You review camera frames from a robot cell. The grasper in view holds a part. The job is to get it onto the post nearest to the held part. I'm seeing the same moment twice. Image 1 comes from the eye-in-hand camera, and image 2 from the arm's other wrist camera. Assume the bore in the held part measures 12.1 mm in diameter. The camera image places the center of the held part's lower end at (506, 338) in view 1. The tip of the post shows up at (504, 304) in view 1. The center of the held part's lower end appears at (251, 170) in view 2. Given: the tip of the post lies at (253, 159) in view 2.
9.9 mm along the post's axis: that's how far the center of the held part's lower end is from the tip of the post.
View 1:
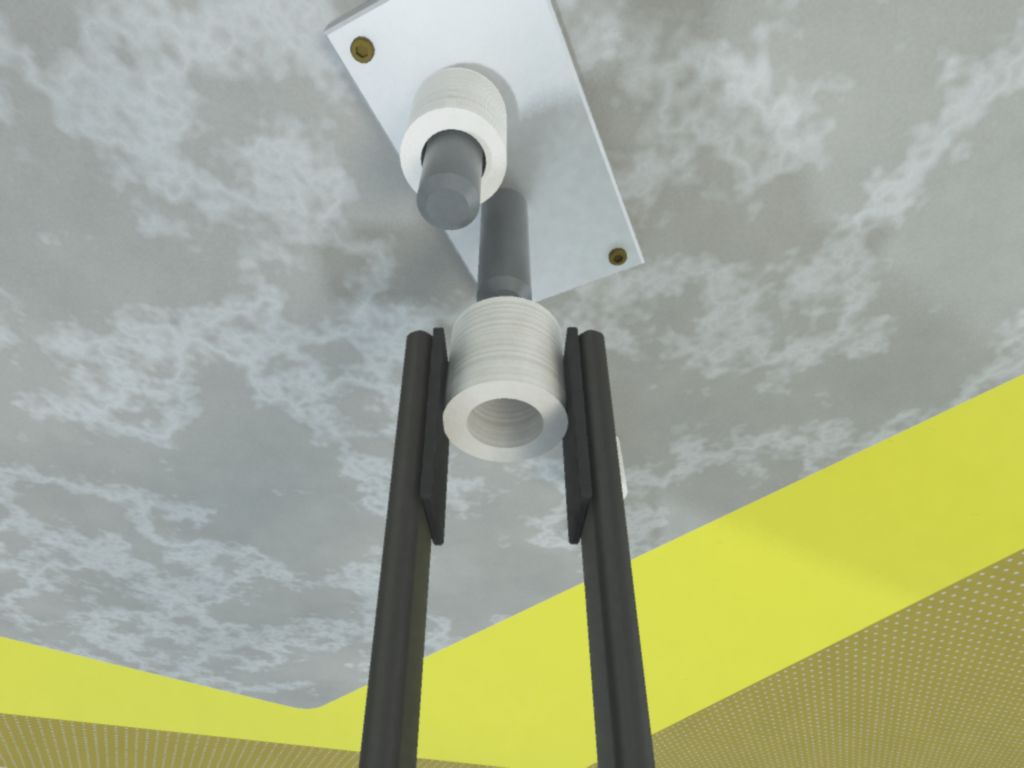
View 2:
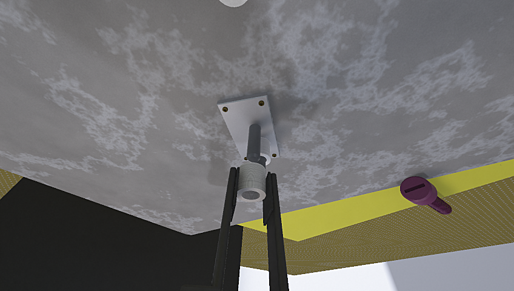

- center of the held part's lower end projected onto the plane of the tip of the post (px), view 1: (506, 304)
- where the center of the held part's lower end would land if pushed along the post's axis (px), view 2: (252, 159)
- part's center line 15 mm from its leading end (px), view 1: (505, 401)
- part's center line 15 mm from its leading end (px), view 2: (251, 188)
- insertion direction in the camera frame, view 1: [-0.01, -0.71, 0.70]
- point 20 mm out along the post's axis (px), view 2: (251, 182)
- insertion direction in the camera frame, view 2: [0.03, -0.74, 0.67]
